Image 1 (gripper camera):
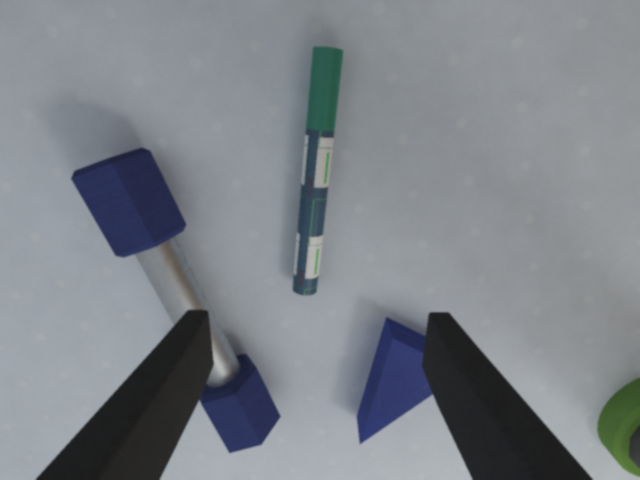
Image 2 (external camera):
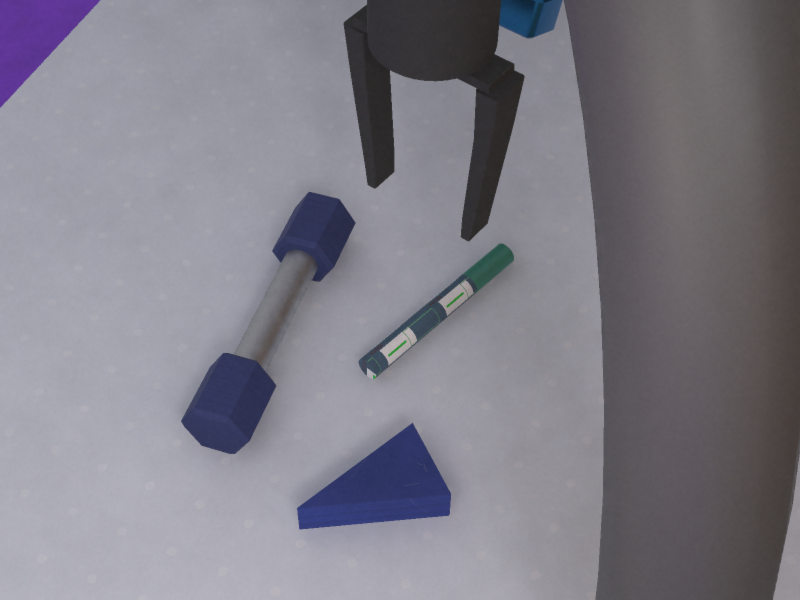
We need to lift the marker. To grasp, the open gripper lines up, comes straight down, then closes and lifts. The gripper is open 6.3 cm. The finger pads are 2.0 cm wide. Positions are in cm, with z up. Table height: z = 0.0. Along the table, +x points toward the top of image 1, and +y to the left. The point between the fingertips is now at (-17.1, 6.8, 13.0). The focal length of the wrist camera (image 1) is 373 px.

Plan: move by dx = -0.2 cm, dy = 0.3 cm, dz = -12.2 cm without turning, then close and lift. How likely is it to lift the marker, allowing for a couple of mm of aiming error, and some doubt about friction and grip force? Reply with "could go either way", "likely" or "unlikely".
could go either way

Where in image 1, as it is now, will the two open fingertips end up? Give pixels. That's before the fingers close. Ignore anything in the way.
(261, 221) and (366, 222)

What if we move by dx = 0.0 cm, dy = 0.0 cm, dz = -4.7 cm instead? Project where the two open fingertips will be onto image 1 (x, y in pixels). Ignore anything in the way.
(242, 271) and (395, 273)

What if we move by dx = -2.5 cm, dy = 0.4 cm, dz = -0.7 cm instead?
(212, 390) and (399, 392)

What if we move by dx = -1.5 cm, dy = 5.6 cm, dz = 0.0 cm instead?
(36, 380) and (240, 382)

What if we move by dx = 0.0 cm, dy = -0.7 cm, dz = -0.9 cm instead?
(239, 322) and (438, 324)

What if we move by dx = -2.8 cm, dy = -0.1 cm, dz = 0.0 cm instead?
(223, 413) and (419, 415)

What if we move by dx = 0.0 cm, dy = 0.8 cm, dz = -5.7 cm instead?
(228, 262) and (371, 263)

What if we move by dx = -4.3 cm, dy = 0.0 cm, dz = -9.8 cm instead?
(265, 302) and (373, 303)
